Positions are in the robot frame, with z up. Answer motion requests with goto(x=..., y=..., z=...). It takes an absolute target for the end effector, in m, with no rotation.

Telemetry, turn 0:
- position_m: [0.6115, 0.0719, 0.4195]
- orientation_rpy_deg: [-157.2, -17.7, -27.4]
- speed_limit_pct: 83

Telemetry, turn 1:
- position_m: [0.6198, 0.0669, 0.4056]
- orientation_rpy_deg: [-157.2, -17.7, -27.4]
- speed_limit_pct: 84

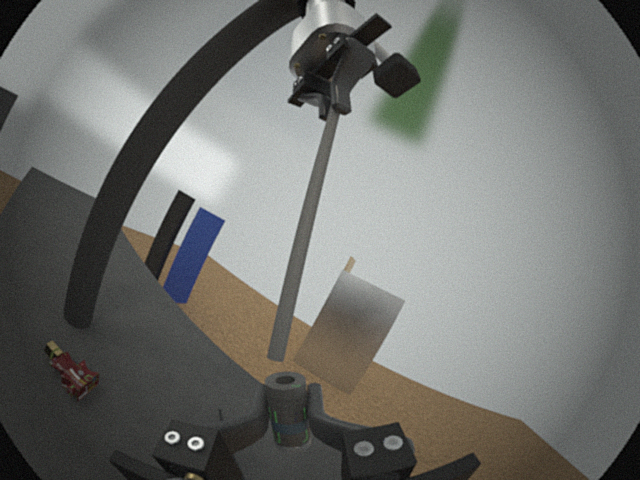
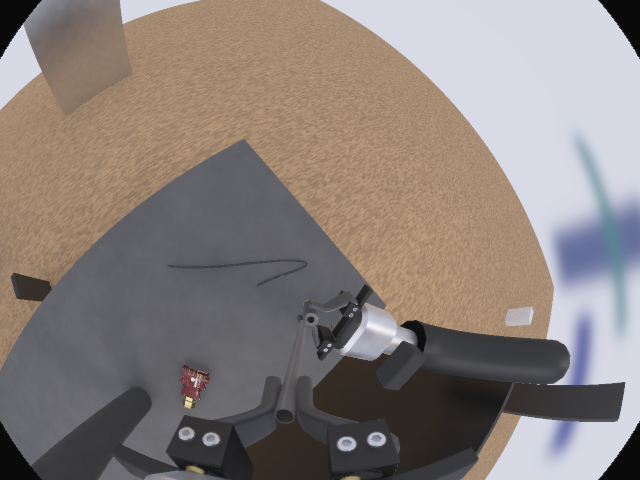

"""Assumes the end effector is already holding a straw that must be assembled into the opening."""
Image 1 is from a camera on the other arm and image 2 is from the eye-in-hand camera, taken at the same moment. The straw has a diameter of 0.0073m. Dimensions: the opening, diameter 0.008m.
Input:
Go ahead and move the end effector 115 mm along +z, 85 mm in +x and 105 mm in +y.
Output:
goto(x=0.7048, y=0.1719, z=0.5206)

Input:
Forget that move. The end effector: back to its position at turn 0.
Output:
goto(x=0.6115, y=0.0719, z=0.4195)
